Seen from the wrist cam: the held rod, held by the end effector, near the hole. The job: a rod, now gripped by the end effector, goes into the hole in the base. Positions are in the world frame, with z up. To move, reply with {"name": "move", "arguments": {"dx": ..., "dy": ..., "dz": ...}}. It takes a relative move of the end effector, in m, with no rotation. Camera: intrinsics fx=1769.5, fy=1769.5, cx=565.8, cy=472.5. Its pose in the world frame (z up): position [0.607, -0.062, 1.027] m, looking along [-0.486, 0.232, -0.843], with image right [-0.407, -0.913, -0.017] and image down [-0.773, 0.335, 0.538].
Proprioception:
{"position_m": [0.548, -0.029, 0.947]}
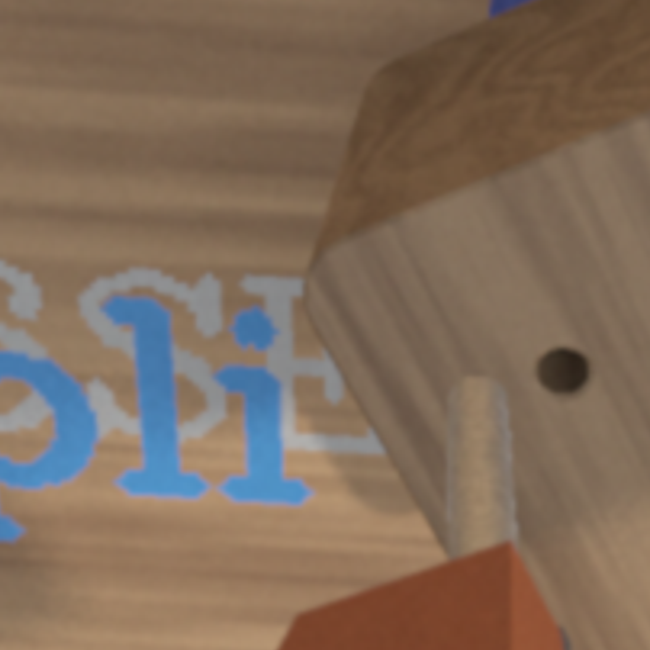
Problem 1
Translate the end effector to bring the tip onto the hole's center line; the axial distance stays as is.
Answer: {"name": "move", "arguments": {"dx": -0.013, "dy": -0.001, "dz": 0.000}}
